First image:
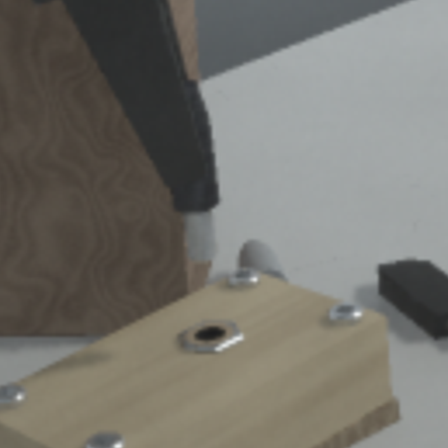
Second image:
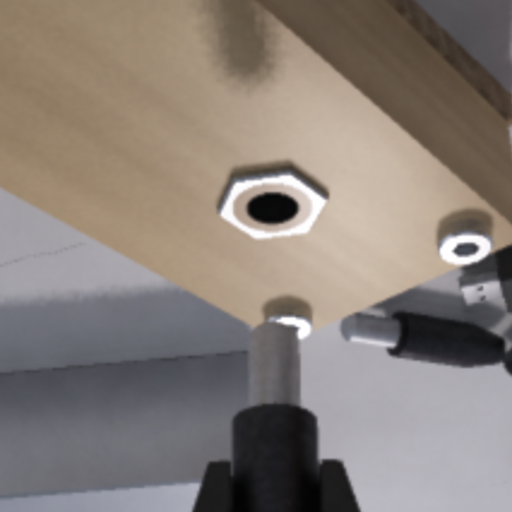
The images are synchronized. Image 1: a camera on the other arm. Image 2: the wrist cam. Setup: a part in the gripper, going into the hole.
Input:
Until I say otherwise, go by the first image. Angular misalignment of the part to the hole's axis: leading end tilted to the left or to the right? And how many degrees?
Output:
0 degrees

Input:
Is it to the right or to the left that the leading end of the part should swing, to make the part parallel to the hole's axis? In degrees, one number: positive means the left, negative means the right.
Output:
0

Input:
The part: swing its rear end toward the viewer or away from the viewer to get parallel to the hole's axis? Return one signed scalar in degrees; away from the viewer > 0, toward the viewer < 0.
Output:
0

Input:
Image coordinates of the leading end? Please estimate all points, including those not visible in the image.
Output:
(203, 258)

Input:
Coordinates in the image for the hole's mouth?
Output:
(210, 334)

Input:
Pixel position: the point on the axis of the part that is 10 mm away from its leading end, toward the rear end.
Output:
(197, 209)

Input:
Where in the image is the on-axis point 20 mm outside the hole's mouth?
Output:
(197, 238)

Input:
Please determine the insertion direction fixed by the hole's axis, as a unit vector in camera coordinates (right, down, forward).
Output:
[0.10, 0.89, 0.44]

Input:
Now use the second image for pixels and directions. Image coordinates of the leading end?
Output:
(273, 329)

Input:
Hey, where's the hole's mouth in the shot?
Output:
(272, 208)

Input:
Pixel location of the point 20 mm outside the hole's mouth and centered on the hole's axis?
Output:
(274, 360)

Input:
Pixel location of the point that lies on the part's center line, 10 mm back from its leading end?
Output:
(274, 413)

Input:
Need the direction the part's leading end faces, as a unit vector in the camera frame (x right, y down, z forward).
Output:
[-0.01, -0.88, 0.48]

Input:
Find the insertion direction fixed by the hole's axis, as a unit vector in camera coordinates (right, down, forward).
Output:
[-0.01, -0.88, 0.48]

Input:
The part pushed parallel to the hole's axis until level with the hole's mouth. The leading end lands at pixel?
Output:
(272, 211)

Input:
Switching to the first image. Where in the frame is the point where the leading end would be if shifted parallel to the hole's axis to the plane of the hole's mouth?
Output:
(213, 333)
